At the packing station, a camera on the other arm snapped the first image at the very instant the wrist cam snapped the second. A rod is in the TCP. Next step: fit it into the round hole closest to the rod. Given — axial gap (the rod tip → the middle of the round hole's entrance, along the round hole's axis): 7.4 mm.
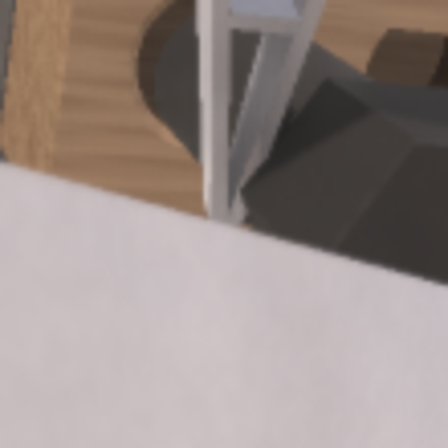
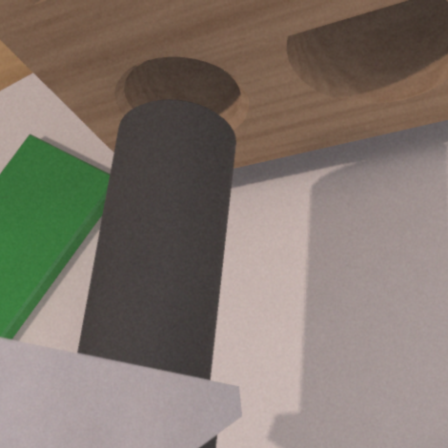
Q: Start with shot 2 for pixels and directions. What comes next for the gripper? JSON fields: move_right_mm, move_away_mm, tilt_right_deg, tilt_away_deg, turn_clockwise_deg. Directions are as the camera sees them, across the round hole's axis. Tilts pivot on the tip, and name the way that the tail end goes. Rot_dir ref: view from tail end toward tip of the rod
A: {"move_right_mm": -0.1, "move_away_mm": 0.0, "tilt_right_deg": 1, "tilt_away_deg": 0, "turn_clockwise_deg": 0}
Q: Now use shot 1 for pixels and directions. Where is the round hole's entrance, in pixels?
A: [215, 67]
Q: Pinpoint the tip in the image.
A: [229, 79]
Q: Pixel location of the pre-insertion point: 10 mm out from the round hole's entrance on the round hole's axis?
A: [233, 83]
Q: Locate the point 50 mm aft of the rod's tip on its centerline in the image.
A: [344, 177]
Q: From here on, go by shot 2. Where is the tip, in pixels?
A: [177, 133]
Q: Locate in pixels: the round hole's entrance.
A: [181, 101]
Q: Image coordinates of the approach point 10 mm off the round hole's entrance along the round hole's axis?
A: [175, 144]
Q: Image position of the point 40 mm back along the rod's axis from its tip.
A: [149, 328]
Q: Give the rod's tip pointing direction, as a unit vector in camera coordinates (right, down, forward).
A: [0.13, -0.87, 0.47]
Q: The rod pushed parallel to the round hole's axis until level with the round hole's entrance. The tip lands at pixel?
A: [181, 101]
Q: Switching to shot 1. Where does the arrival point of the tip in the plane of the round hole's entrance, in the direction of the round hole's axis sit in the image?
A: [215, 67]
